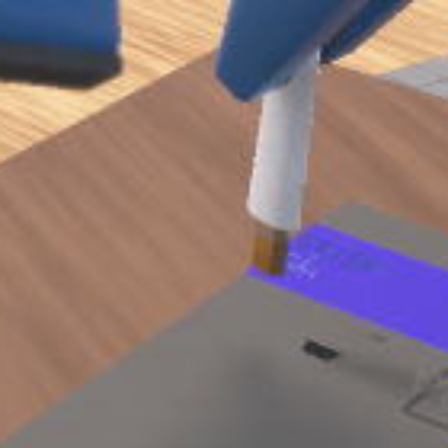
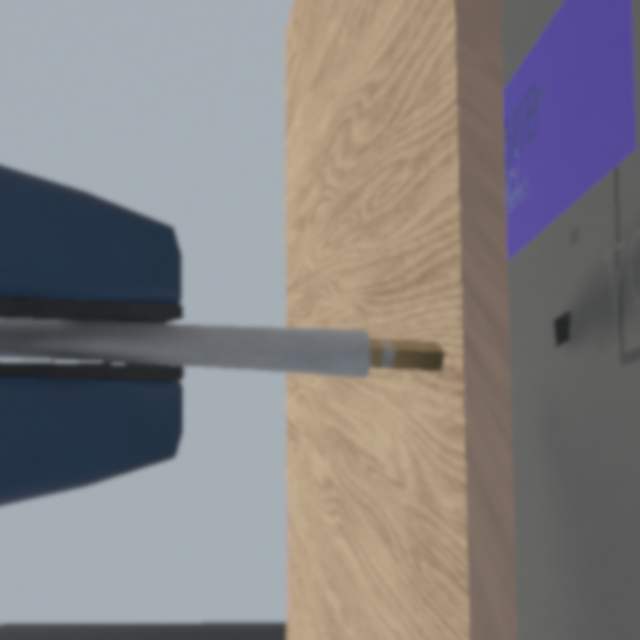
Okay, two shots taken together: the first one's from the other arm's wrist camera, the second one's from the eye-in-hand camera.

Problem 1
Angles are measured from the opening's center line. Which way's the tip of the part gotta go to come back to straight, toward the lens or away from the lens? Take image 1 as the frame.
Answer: Away

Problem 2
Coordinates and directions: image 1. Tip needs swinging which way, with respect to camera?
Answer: Away from the camera.

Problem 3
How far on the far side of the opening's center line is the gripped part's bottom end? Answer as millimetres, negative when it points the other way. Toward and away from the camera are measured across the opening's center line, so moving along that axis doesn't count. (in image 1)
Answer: 2.7

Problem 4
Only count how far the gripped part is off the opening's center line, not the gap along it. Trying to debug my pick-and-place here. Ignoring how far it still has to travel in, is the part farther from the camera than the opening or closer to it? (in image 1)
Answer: Farther

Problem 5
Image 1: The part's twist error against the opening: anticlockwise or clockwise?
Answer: The twist error is clockwise.

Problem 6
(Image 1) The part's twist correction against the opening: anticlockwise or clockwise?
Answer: The twist correction is anticlockwise.

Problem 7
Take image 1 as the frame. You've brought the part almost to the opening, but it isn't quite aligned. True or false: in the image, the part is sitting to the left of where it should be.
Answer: True

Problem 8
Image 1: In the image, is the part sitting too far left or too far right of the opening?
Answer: Left

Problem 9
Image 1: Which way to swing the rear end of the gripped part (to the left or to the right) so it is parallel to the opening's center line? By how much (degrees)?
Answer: Left, 2°

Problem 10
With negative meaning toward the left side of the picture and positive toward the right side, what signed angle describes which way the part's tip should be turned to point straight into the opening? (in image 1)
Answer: +2°
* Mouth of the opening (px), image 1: (319,351)
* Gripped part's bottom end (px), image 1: (266,269)
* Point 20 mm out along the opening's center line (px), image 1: (337,199)
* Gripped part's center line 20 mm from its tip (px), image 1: (287,107)
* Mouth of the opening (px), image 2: (562,329)
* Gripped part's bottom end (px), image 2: (440,357)
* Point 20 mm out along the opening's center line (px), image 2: (323,332)
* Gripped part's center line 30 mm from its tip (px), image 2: (111,341)
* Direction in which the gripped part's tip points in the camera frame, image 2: [1.00, 0.05, -0.03]
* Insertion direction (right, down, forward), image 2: [1.00, -0.01, -0.03]
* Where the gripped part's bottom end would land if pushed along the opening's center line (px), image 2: (537,355)
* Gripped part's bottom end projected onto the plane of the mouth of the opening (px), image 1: (260,333)

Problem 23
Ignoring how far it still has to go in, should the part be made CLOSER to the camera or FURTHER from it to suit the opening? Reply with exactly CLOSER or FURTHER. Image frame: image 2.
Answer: CLOSER

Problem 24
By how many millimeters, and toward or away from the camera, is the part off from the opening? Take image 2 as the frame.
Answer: 7.4 mm away from the camera.
